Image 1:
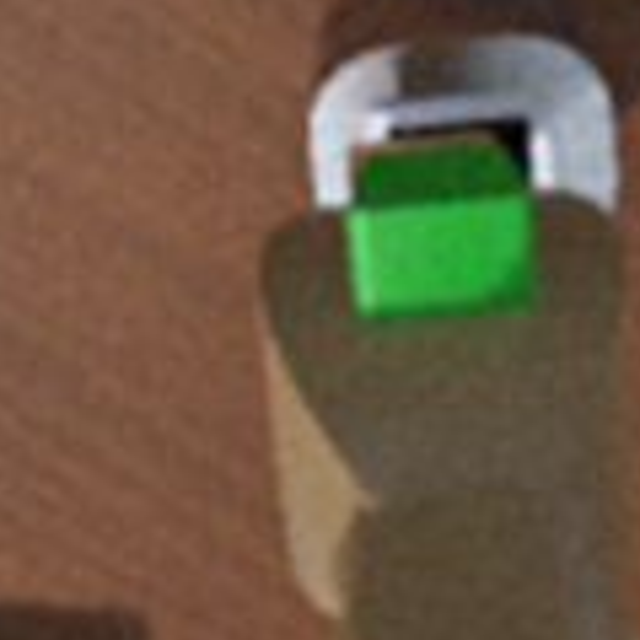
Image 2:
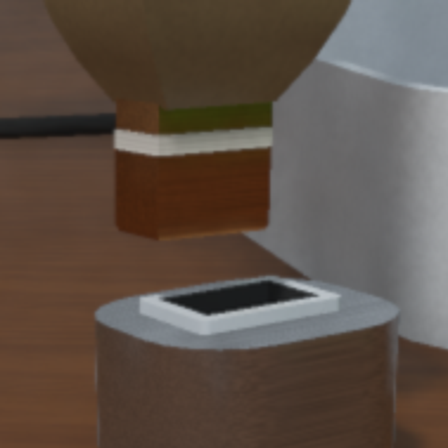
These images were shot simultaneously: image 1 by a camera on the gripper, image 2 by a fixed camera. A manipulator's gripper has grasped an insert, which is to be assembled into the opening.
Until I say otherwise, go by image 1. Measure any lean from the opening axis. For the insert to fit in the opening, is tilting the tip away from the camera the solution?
No
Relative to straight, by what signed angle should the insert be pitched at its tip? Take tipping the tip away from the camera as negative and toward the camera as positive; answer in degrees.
+2°
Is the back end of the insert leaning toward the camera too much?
Yes
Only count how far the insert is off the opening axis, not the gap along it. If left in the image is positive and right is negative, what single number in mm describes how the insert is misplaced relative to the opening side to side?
+3.8 mm
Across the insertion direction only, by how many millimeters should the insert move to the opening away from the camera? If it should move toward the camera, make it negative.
+3.3 mm
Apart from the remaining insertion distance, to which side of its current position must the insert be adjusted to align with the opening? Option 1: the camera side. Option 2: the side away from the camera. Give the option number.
2
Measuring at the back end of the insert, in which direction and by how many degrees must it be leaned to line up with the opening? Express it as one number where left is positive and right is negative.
+2°
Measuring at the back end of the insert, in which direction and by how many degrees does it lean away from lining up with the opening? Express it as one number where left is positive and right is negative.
-2°
